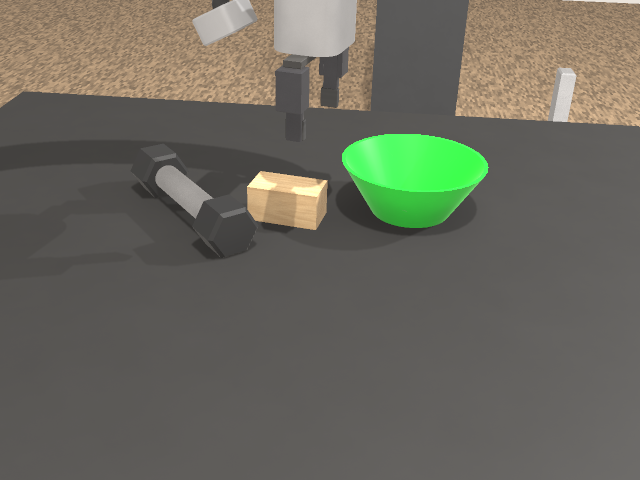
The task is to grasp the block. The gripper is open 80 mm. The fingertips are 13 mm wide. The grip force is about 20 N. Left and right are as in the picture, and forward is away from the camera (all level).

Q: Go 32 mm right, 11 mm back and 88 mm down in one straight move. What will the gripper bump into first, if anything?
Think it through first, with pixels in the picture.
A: Path of the gripper's tip: [313, 121] to [346, 218]
Height above the table: 98 mm to 11 mm
After 51 mm, a finger hits the bowl at [342, 155].
Answer: The bowl
